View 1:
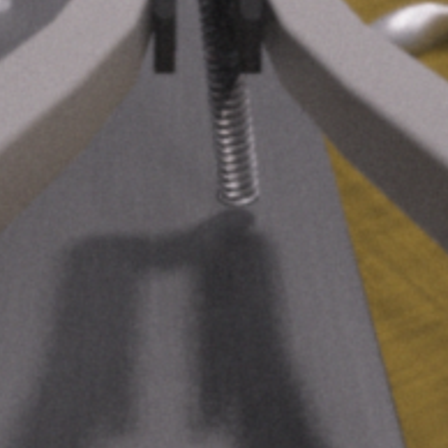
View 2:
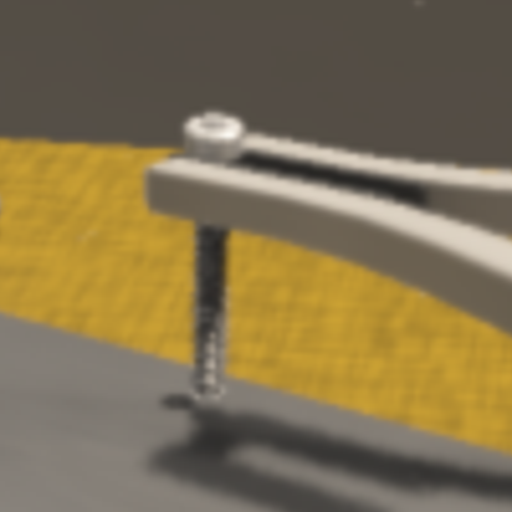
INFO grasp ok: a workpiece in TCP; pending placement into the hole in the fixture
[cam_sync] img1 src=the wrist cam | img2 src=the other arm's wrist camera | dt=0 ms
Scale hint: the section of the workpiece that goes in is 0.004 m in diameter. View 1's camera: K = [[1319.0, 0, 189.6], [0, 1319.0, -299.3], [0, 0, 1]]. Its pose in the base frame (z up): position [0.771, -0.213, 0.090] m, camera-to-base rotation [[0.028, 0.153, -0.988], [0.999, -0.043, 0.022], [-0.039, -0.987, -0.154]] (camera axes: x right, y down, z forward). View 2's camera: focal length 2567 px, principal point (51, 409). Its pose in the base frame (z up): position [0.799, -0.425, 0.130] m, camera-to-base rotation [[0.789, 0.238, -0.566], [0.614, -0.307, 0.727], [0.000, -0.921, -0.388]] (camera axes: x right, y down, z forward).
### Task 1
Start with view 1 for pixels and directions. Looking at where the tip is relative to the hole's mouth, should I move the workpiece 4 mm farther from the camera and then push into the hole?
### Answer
Not yet. Tilt the workpiece's top 4 deg right and 3 deg farther from the camera, pivoting on its tip. Then make that move, and guide it straight in.
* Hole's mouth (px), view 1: (237, 195)
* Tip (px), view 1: (239, 194)
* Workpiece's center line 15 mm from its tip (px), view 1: (223, 52)
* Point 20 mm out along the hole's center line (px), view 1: (230, 6)
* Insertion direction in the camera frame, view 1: [0.04, 0.99, 0.15]
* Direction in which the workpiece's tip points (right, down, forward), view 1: [0.11, 0.97, 0.19]
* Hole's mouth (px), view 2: (178, 401)
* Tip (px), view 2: (208, 391)
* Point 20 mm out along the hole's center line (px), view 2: (182, 232)
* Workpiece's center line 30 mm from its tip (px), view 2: (213, 136)
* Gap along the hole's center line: 2 mm
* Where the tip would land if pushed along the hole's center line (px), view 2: (208, 410)
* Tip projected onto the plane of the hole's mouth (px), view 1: (240, 216)

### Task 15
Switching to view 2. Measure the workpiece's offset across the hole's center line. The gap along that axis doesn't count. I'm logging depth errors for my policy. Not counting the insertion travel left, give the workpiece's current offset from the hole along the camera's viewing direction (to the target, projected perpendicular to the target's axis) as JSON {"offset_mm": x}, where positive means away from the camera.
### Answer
{"offset_mm": -2}

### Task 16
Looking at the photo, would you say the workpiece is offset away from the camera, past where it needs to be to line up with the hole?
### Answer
No

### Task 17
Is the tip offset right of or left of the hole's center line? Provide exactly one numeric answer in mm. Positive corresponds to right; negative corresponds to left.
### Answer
3

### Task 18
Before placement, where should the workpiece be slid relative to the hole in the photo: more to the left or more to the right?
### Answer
It should be slid more to the left.
